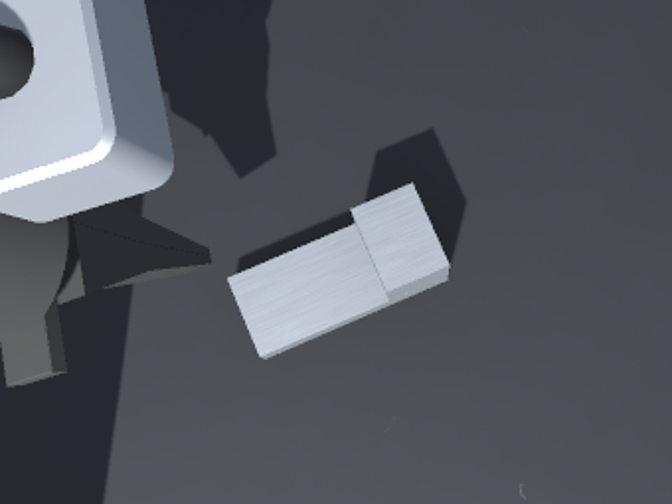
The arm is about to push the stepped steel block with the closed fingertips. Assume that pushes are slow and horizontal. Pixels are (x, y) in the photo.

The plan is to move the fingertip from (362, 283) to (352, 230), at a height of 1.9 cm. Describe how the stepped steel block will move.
It slides along with almost no turn.
